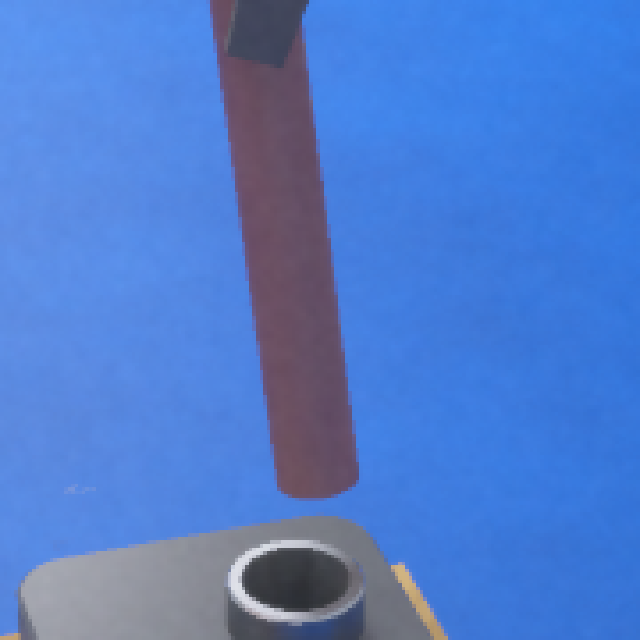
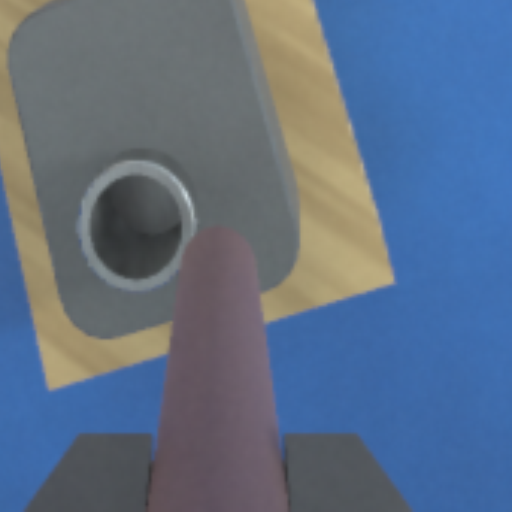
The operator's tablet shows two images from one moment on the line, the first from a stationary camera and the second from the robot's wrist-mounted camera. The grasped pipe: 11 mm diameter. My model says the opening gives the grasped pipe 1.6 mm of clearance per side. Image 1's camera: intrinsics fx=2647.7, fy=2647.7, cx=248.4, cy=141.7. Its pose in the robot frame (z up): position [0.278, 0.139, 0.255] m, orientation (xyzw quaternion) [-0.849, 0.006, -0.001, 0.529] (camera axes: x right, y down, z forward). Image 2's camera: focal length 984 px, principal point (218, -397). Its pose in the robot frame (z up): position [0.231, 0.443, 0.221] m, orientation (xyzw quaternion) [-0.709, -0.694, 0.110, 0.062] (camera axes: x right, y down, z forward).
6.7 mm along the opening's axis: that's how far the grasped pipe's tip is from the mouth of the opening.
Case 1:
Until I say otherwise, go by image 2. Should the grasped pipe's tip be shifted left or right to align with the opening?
left
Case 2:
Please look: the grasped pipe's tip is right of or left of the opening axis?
right
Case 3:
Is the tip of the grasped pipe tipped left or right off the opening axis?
left
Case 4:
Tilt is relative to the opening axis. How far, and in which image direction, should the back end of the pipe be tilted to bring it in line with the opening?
2° to the left
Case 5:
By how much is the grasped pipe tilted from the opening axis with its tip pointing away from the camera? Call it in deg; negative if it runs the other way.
8
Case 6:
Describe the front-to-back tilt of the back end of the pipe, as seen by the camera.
Leaning toward the camera
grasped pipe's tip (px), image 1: (318, 478)
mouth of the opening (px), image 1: (295, 578)
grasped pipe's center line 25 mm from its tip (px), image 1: (295, 307)
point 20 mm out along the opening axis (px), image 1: (296, 446)
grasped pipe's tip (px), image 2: (218, 270)
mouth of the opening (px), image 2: (135, 226)
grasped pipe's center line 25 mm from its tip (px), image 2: (218, 329)
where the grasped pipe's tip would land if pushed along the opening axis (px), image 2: (221, 252)
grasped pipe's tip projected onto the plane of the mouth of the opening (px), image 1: (317, 521)
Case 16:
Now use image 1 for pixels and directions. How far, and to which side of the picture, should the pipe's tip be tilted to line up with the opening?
7° to the left
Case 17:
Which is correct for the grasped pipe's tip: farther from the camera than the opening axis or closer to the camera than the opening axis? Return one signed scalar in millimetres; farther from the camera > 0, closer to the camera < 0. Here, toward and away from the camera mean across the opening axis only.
13.0
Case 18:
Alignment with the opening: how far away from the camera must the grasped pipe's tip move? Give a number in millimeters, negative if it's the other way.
-13.0
